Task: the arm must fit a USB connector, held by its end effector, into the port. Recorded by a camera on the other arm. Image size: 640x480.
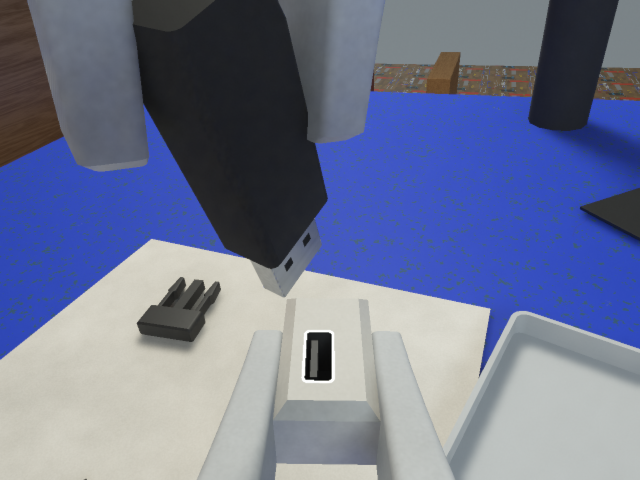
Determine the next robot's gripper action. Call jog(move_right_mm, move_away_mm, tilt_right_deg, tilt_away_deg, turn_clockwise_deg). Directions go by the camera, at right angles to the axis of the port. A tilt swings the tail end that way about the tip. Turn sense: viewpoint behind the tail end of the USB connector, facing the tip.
jog(4.1, 0.4, 10, 19, -33)

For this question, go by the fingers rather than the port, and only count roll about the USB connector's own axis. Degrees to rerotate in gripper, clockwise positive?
+28.4°

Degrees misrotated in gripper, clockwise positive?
-28.4°

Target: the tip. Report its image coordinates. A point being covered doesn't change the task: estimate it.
[293, 266]

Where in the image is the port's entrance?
[318, 355]

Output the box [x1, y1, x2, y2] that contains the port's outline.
[303, 332, 332, 381]

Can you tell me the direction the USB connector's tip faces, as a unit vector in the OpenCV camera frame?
[0.17, 0.59, 0.79]

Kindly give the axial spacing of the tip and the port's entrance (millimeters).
22
